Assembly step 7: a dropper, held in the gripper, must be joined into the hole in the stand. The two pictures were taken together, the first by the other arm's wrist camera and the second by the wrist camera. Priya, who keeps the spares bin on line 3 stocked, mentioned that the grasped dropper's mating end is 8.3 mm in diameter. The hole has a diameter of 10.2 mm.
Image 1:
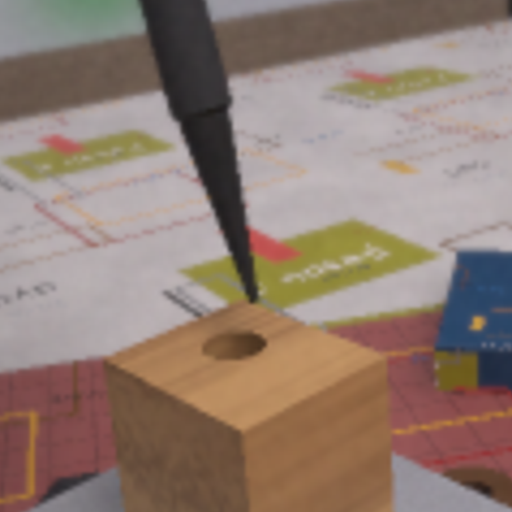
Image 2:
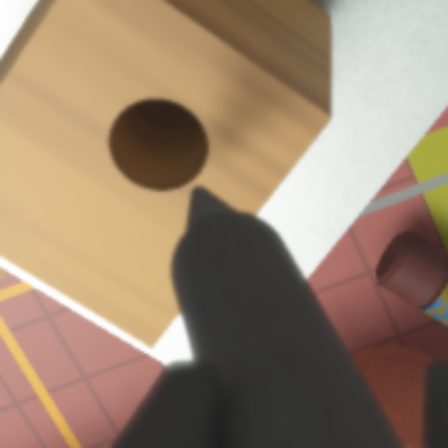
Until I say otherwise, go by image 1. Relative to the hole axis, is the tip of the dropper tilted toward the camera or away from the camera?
toward
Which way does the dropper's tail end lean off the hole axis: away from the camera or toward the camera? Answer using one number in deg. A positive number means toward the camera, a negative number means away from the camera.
-12
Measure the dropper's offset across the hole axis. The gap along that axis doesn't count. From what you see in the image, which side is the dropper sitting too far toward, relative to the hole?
The right
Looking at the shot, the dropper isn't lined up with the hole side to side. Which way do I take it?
Left
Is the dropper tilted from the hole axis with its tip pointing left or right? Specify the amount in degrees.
right, 10 degrees
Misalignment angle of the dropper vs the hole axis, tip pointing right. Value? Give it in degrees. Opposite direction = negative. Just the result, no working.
10
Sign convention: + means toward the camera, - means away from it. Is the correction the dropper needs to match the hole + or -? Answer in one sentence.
The correction is +.
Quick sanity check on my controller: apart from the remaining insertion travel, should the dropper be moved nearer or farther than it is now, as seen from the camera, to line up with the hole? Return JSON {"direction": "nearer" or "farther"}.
{"direction": "nearer"}
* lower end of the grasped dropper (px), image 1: (254, 302)
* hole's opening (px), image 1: (234, 345)
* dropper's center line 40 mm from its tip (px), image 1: (186, 52)
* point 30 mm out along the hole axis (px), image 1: (215, 159)
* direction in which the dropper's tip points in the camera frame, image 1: [0.26, 0.96, 0.10]
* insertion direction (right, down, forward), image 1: [0.08, 0.95, 0.31]
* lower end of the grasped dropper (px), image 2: (199, 193)
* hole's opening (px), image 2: (158, 145)
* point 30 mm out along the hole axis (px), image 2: (128, 284)
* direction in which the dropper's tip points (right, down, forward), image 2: [-0.20, -0.34, 0.92]
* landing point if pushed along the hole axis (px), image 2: (202, 170)
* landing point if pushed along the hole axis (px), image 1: (257, 333)
